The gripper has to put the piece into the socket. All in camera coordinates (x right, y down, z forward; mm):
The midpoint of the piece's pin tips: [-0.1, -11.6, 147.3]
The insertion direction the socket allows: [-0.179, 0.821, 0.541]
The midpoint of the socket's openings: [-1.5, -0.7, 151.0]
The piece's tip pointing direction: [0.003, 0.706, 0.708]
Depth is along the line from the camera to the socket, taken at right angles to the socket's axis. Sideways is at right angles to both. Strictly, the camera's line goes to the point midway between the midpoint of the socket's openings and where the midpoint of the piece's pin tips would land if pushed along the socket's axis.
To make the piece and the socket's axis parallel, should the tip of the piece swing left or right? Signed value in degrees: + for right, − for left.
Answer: -9
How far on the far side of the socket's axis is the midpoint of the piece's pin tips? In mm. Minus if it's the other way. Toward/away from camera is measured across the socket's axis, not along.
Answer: 2.8
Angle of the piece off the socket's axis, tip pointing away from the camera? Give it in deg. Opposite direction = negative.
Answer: 13
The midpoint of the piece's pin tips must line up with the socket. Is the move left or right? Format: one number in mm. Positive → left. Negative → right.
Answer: -0.9
